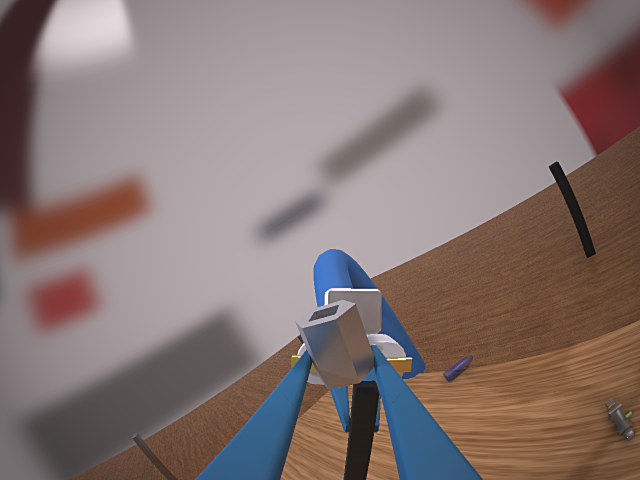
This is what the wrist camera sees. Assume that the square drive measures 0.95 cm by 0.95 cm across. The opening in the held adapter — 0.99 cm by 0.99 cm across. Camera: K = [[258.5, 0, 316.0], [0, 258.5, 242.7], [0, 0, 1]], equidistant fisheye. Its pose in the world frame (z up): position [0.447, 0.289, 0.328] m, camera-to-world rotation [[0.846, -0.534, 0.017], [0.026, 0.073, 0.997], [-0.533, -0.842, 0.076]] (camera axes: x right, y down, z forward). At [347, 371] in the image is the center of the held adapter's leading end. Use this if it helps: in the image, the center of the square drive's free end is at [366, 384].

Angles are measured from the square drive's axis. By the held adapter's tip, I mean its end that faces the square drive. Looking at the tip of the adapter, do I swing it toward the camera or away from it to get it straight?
Toward
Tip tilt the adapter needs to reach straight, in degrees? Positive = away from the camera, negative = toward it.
-9.2°
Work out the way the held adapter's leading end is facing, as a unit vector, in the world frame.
[-0.21, 0.09, -0.97]
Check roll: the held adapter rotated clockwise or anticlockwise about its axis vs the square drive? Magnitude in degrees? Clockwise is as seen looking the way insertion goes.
7.9 degrees clockwise
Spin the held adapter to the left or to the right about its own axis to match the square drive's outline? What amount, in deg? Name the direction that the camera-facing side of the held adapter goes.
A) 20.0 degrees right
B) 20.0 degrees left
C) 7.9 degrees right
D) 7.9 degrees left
C
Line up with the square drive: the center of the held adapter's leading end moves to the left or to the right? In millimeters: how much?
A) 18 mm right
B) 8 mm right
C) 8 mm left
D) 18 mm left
B
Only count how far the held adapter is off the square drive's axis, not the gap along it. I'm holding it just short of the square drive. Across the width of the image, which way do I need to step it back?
To the right.
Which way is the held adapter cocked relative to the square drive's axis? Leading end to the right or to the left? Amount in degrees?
20.5 degrees right
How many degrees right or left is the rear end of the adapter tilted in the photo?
20.5° left.
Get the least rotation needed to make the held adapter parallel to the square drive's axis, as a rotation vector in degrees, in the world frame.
[-5, 22, 3]
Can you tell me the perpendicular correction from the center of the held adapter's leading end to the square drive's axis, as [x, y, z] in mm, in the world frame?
[6.3, -0.3, -4.2]
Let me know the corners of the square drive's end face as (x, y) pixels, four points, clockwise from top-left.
[355, 379], [375, 379], [377, 388], [356, 388]
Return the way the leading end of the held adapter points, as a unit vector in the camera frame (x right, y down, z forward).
[0.35, 0.94, 0.02]
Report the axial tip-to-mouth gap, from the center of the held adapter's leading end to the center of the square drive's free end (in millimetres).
5
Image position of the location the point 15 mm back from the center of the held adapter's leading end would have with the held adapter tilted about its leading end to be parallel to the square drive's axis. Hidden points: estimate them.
[349, 334]
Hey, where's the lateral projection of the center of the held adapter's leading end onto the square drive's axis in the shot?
[367, 371]
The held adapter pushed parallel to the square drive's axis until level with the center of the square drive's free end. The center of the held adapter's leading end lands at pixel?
[346, 384]
